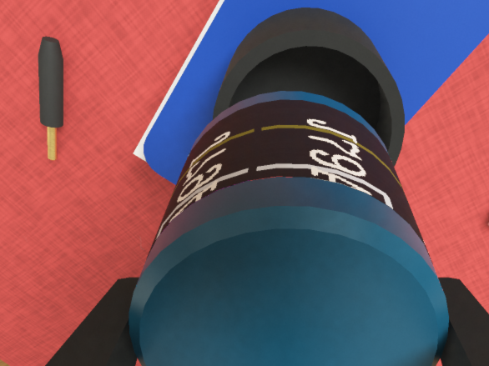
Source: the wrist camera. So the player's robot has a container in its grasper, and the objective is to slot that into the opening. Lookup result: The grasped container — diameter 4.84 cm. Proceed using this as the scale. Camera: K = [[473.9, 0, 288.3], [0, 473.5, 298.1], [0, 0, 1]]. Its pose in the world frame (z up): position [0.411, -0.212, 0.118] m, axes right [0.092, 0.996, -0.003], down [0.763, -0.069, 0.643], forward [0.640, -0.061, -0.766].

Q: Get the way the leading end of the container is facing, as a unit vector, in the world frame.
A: [0.00, 0.00, -1.00]
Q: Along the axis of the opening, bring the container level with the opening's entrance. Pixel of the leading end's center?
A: (289, 132)
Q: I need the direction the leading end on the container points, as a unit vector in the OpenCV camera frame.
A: [0.00, -0.64, 0.77]
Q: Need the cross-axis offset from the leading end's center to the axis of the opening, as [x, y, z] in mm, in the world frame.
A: [2.0, 5.5, 0.0]
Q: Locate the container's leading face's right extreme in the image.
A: (384, 193)
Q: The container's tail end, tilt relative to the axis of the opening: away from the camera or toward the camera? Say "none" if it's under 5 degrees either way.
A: none
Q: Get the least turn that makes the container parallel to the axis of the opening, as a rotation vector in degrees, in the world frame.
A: [0, 0, 0]
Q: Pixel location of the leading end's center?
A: (288, 197)
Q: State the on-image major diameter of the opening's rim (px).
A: 168
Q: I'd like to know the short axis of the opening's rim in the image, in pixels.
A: 163
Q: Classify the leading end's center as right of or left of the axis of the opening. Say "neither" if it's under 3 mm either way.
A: left
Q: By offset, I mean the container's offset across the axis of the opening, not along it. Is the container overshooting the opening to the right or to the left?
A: left
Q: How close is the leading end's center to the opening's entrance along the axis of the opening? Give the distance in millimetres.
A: 40 mm
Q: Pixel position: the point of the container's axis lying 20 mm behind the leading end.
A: (288, 245)
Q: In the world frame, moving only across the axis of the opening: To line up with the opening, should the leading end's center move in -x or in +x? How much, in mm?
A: 2 mm +x
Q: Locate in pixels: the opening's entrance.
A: (308, 137)
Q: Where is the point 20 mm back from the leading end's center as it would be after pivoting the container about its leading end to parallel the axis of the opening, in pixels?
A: (288, 245)
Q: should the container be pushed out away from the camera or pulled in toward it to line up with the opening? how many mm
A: pushed out away from the camera, 2 mm
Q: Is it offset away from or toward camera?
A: Toward
